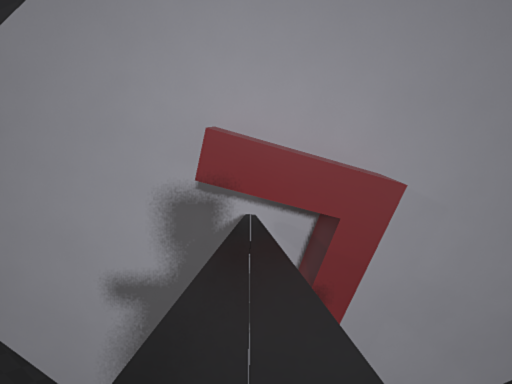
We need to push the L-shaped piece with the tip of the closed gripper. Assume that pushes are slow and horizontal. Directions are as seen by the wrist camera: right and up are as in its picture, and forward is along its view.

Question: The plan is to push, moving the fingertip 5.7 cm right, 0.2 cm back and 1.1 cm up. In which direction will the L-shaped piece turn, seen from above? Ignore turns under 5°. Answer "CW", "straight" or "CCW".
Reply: CW
